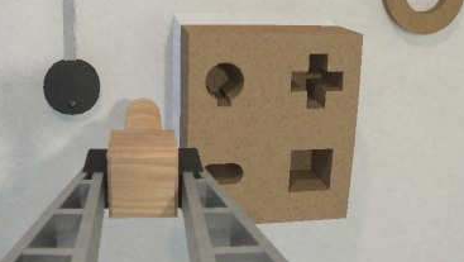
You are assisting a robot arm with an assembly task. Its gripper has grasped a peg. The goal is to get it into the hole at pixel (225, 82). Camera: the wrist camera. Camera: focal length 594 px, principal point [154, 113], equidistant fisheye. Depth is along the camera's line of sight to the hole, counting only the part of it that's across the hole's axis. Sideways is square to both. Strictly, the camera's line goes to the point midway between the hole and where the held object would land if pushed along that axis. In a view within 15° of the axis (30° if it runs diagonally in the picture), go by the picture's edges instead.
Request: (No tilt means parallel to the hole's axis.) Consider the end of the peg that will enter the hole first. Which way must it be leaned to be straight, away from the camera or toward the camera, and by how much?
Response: Toward the camera, 2°
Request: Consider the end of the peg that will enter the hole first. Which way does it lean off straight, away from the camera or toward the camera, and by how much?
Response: Away from the camera, 2°
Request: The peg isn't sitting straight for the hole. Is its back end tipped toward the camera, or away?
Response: Toward
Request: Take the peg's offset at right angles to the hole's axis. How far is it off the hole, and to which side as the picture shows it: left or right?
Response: 35.0 mm to the left
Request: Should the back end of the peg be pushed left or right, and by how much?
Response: Right, 2°
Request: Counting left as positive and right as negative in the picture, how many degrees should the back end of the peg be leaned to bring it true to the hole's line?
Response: -2°
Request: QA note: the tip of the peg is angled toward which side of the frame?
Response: Right
